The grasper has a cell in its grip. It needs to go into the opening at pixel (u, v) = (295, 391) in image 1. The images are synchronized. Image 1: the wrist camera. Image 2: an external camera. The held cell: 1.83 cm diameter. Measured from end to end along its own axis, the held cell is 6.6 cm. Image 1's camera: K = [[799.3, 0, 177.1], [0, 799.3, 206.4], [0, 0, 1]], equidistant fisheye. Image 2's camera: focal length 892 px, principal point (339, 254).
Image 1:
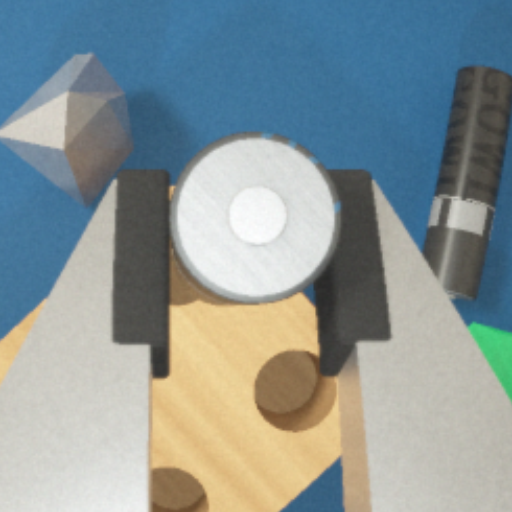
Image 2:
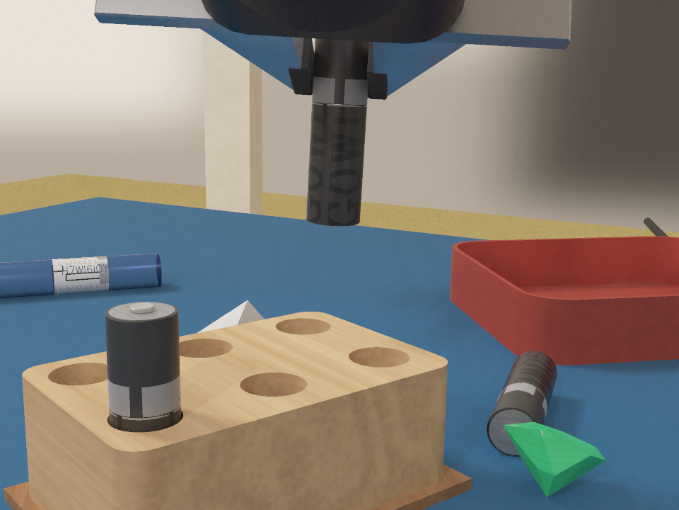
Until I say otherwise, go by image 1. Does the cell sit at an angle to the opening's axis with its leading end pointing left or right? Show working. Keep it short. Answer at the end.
Leading end at (222, 256)
50 mm back along its center line: (244, 230)
If it were straight, that would be at (227, 229)
The difference has a component of 16.8 px right
At about 8.15 px/mm, that's 16.8 / 8.15 = 2.1 mm
Its rear end leans asin(2.1 / 50) = 2° that way, so its leading end points left
Final answer: Left
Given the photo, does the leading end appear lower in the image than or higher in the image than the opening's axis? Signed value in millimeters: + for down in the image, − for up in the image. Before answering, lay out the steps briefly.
Leading end at (222, 256), opening at (295, 391)
Gap along the axis ≈ 37.7 mm
Pushed straight in, it lands at (219, 267)
Its miss has a component of 124.5 px up in the image
Scale that way ≈ 4.31 px/mm
Offset = 124.5 / 4.31 = 28.9 mm
Final answer: -28.9
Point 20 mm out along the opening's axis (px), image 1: (305, 400)
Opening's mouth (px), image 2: (379, 356)
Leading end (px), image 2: (332, 221)
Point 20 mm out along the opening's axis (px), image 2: (380, 295)
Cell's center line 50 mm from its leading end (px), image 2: (341, 71)
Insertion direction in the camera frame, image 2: [-0.02, 0.98, 0.22]
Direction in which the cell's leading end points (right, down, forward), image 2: [-0.06, 0.97, 0.22]
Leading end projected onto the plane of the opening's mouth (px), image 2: (331, 328)
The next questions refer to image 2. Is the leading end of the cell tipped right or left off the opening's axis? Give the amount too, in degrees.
Left, 2°
